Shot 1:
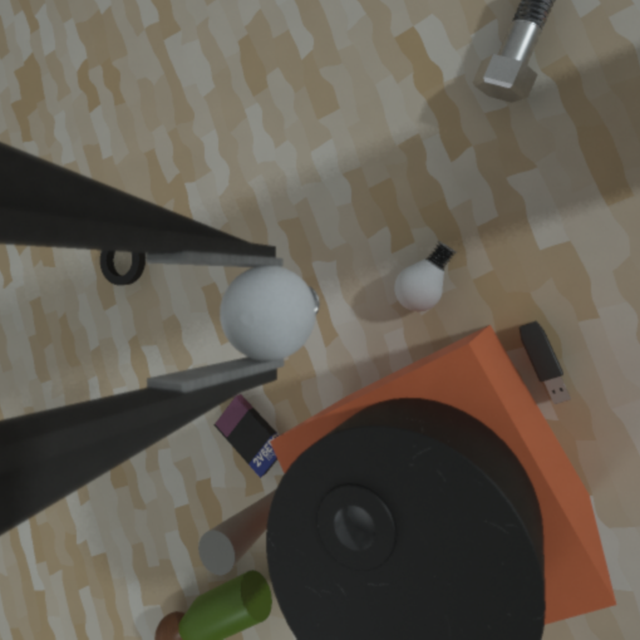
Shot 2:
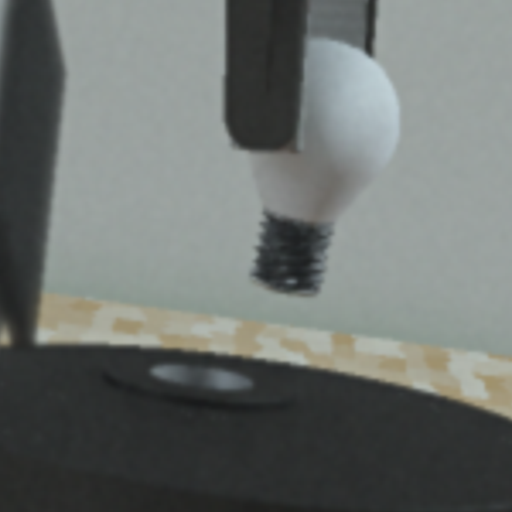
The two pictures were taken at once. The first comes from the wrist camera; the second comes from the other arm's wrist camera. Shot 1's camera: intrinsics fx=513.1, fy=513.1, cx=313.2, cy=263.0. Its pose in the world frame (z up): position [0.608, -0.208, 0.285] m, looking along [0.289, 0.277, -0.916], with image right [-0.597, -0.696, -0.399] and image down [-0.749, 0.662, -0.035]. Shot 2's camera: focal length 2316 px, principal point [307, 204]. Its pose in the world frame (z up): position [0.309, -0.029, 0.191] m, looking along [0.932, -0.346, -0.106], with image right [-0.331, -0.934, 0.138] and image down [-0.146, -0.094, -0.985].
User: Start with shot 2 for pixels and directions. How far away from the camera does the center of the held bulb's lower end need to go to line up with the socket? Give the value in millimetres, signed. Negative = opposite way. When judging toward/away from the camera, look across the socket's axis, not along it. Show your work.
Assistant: Shot 2: leading end at [284, 286], socket at [202, 377]
Shot 1: leading end at [302, 303], socket at [354, 528]
Let g be the gap along the axis, d the offset away from shot 2's camera, and s the offset to the right in shot 2
s ≈ 9.7 mm
In shot 2 it looks 15.8 mm out along the axis: 0.98 g + 0.18 d = 15.8
In shot 1 it looks -51.6 mm across the axis (right is positive): -0.83 d + 0.56 s = -51.6
Solving: g = 3.5 mm, d = 68.7 mm
=> -68.7
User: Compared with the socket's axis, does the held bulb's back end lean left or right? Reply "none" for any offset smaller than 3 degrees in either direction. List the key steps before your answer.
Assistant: Leading end at [284, 286]
30 mm back along its center line: [323, 100]
If it were straight, that would be at [311, 97]
The difference has a component of 12.3 px right
At about 6.45 px/mm, that's 12.3 / 6.45 = 1.9 mm
Its back end leans asin(1.9 / 30) = 4° that way, so its leading end points left
=> Right
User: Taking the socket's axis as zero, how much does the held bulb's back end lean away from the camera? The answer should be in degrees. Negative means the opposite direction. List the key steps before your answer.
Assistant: If it were straight, the held bulb would be seen about 82° from end-on
It's seen about 77° from end-on
Its back end leans 82 - 77 = 5° closer to the camera, so its leading end points farther from the camera
=> -5
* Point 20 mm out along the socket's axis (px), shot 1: [329, 560]
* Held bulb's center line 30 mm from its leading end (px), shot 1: [263, 314]
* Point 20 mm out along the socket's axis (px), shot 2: [223, 222]
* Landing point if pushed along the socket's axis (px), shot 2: [281, 306]
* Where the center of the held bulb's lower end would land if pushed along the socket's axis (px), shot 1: [306, 302]
